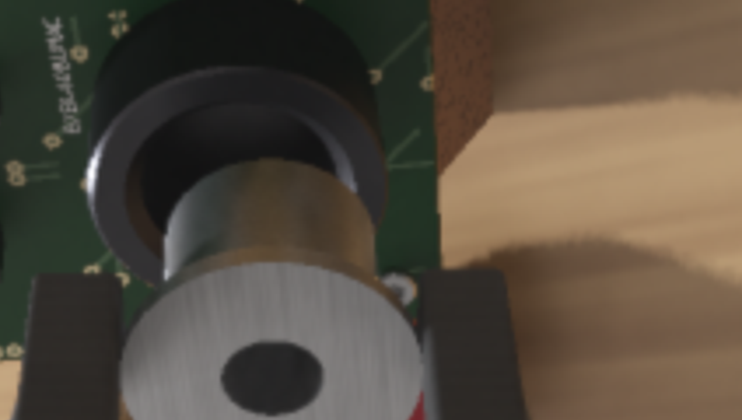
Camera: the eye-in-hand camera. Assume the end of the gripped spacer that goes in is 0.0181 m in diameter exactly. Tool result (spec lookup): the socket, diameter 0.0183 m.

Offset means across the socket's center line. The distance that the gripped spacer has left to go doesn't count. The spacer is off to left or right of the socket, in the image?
Right

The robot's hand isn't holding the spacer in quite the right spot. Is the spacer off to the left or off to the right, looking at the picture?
It's off to the right.

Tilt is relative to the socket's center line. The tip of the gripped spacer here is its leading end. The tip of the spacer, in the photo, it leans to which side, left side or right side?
right

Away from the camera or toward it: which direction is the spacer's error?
Toward the camera.
